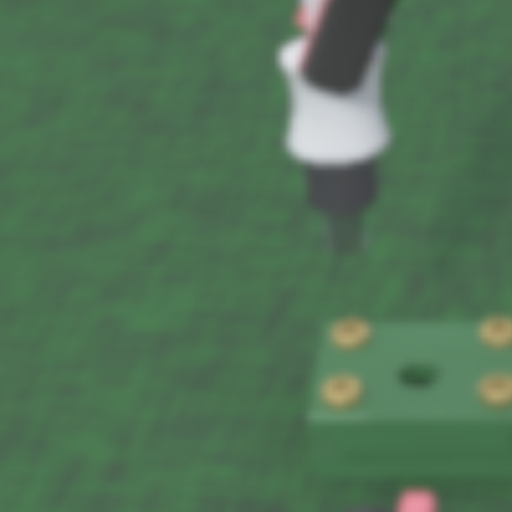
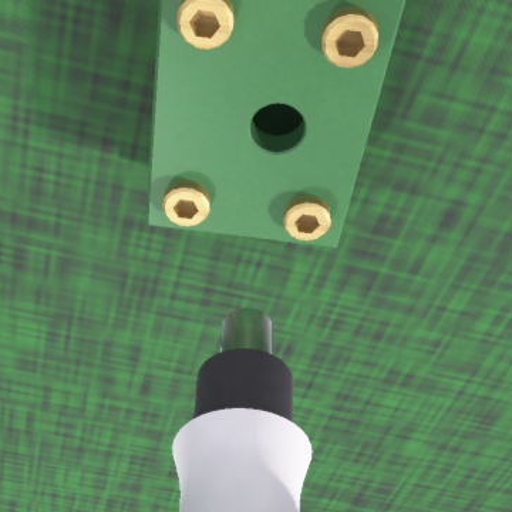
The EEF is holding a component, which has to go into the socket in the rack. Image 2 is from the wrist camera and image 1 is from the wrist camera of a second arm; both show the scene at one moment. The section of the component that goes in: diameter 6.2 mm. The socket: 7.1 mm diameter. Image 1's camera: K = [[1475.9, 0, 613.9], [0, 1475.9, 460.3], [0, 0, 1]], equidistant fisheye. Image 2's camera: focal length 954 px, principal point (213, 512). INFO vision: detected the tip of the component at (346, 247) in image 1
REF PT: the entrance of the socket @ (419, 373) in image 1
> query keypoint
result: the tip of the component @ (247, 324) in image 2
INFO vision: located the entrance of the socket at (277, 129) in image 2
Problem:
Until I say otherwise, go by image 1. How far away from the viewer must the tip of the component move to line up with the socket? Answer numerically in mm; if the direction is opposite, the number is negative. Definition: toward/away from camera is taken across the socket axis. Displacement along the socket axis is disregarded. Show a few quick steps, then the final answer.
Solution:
Image 1: tip at (346, 247), socket at (419, 373)
Image 2: tip at (247, 324), socket at (277, 129)
Let g be the gap along the axis, d the offset away from image 1's camera, and s the offset to the right in image 1
s ≈ -10.7 mm
In image 1 it looks 21.2 mm out along the axis: 0.81 g + 0.59 d + 0.02 s = 21.2
In image 2 it looks -3.2 mm across the axis (right is positive): -1.0 d + 0.04 s = -3.2
Solving: g = 24.4 mm, d = 2.8 mm
Final answer: -2.8
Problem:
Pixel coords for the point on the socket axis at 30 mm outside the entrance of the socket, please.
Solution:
(411, 221)
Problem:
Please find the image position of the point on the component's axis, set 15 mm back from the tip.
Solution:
(340, 166)
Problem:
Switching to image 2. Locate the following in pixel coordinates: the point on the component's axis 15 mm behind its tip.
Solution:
(243, 419)
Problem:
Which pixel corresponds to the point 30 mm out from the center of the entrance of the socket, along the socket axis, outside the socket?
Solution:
(273, 294)
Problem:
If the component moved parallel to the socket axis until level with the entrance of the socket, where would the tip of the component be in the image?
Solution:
(252, 197)
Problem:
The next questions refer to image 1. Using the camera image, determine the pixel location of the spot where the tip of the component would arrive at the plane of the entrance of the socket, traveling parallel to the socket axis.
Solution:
(356, 369)
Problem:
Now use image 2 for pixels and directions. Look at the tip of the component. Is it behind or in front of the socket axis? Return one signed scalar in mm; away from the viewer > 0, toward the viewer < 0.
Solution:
10.7
